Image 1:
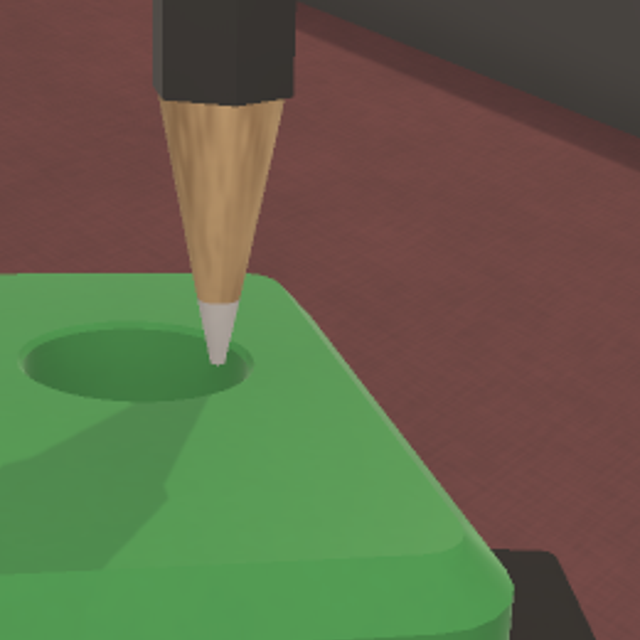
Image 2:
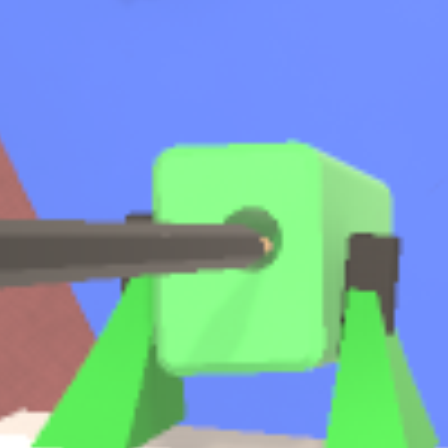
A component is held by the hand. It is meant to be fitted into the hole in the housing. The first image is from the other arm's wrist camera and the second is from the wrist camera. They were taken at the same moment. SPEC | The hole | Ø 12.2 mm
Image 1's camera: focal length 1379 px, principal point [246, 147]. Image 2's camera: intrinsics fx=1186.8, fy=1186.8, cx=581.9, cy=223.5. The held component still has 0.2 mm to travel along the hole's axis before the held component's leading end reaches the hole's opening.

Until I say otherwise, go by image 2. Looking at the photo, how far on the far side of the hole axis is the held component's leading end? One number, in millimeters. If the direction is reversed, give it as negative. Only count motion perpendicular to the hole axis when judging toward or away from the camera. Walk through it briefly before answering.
Image 2: leading end at [271, 245], hole at [249, 239]
Image 1: leading end at [217, 362], hole at [136, 358]
Let g be the gap along the axis, d the offset away from image 2's camera, and s the offset downward in image 2
s ≈ 0.6 mm
In image 2 it looks -4.2 mm out along the axis: 0.29 g + 0.96 d = -4.2
In image 1 it looks -0.1 mm out along the axis: 0.94 g + 0.02 d - 0.33 s = -0.1
Solving: g = 0.2 mm, d = -4.4 mm
Final answer: -4.4
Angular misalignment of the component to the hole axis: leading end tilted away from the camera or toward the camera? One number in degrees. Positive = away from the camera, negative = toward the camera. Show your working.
If it were straight, the component would be seen about 16° from end-on
It's seen about 18° from end-on
Its tail end leans 18 - 16 = 2° away from the camera, so its leading end points toward the camera
Final answer: -2
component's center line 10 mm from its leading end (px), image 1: [220, 183]
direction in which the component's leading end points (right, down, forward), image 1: [-0.02, 0.97, 0.24]
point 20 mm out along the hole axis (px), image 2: [215, 234]
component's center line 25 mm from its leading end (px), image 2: [224, 246]
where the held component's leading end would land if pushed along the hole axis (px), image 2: [271, 245]
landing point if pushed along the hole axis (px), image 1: [217, 365]
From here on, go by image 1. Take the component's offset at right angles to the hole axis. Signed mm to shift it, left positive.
4.4 mm
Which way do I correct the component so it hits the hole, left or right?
left
